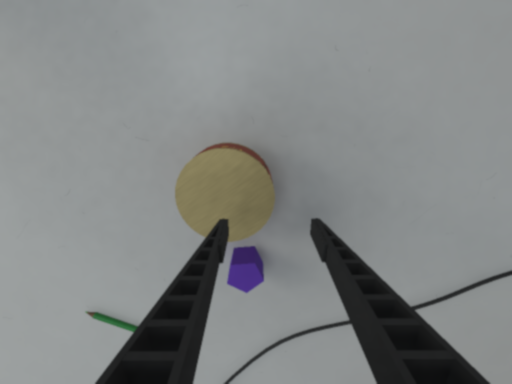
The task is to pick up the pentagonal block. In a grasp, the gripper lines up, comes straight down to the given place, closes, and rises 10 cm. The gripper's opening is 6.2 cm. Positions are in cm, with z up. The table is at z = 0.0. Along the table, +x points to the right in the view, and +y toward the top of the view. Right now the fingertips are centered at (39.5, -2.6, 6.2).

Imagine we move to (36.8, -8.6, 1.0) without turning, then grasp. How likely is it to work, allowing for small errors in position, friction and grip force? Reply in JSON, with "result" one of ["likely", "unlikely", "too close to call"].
{"result": "likely"}

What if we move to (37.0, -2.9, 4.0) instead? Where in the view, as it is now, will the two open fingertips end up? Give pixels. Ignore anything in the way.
(202, 217) and (275, 217)

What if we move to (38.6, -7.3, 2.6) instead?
(224, 252) and (288, 251)

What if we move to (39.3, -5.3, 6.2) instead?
(227, 256) and (305, 256)

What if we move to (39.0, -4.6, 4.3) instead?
(226, 236) and (298, 236)

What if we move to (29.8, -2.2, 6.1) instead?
(99, 221) and (181, 221)

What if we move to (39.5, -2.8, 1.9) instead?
(233, 207) and (300, 206)

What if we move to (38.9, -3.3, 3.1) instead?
(225, 216) and (294, 216)
